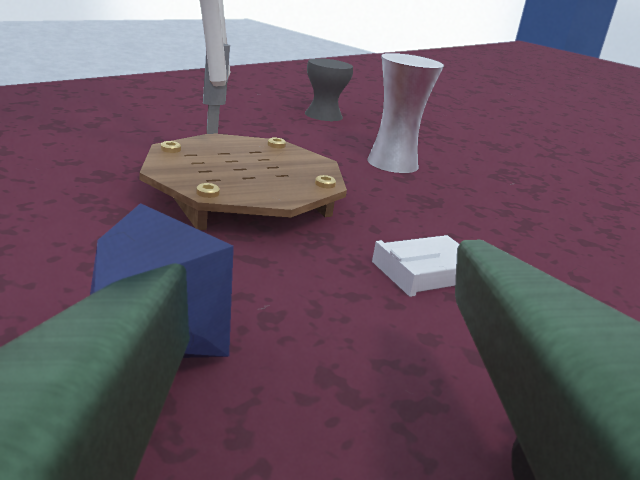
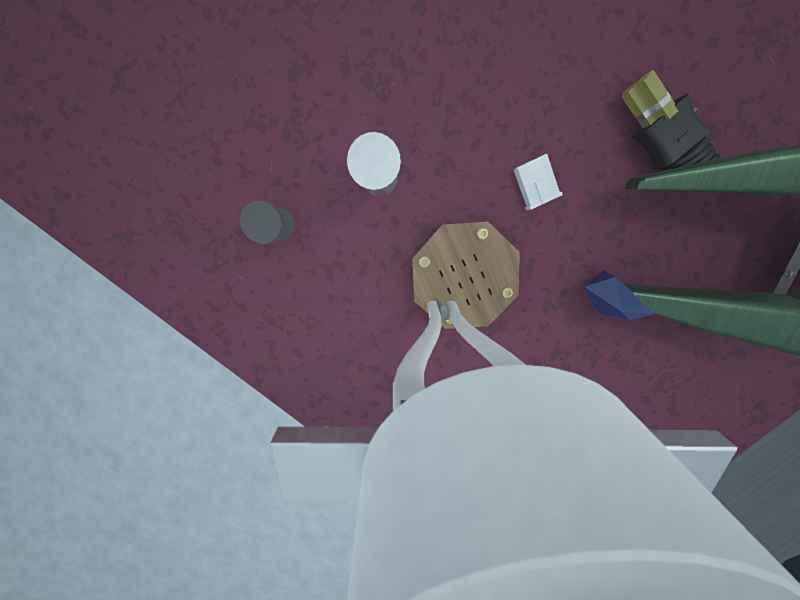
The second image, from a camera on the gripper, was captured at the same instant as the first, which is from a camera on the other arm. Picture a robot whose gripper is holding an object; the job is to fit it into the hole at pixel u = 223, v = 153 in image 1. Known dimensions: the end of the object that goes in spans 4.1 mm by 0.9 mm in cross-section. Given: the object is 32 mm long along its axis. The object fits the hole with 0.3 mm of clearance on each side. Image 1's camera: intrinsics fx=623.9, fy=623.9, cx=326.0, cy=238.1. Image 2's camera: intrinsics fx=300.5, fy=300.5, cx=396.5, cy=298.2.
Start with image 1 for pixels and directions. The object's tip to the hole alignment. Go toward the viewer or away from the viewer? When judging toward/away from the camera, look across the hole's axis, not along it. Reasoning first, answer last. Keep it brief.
Image 1: tip at x=212, y=133, hole at x=223, y=153
Image 2: tip at x=435, y=300, hole at x=449, y=290
Let g be the gap along the axis, d the offset away from image 1's camera, and s the offset to the right in image 1
s ≈ -4.7 mm
In image 1 it looks 7.1 mm out along the axis: 0.94 g + 0.33 d = 7.1
In image 2 it looks -10.7 mm across the axis (right is positive): -0.81 d + 0.59 s = -10.7
Solving: g = 4.1 mm, d = 9.8 mm
So: toward

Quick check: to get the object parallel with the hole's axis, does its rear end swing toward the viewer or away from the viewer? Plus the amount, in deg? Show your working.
Tip at x=212, y=133
10 mm back along its center line: x=213, y=107
If it were straight, that would be at x=213, y=106
The difference has a component of 0.3 px toward the viewer
At about 0.75 px/mm, that's 0.3 / 0.75 = 0.4 mm
Its rear end leans asin(0.4 / 10) = 2° that way, so its tip points away from the viewer
So: 2° away
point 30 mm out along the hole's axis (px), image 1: x=229, y=69
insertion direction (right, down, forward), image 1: [-0.13, 0.89, 0.44]
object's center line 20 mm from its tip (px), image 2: x=440, y=307
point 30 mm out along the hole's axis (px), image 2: x=458, y=301
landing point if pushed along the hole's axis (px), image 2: x=434, y=299
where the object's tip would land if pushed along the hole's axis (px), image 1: x=211, y=143
